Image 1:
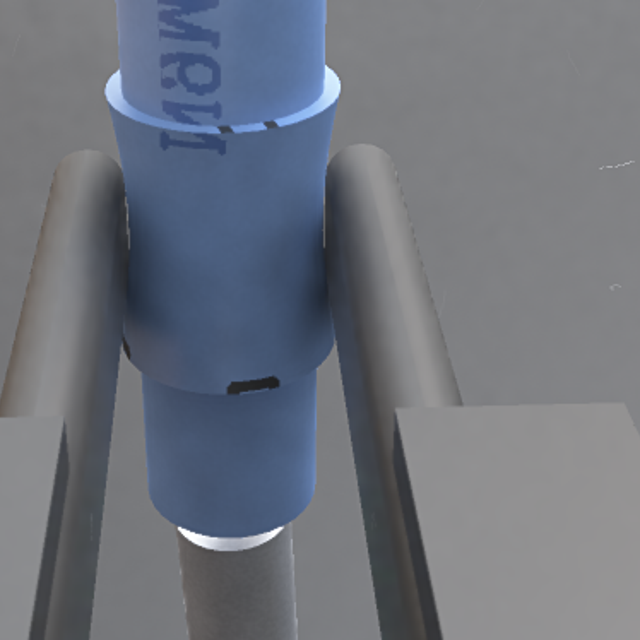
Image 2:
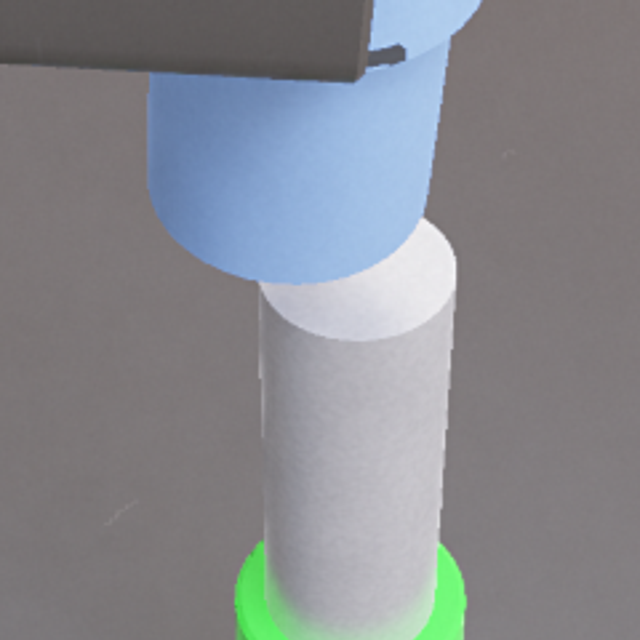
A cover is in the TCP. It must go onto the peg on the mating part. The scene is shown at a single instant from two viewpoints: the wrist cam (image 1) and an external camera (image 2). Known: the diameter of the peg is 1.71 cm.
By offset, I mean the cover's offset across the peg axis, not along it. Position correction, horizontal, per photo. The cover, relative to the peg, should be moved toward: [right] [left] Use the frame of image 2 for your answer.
Right

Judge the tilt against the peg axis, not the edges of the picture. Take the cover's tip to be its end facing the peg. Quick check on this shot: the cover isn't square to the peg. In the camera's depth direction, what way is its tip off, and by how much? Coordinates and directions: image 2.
Away from the camera, 3°

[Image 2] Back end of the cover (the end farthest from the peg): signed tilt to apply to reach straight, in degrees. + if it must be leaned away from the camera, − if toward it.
3°

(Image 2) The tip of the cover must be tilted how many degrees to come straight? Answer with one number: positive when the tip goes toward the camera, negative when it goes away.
+3°

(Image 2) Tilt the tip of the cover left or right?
Right

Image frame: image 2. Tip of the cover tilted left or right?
Left

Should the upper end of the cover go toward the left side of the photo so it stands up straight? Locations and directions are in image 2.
Yes
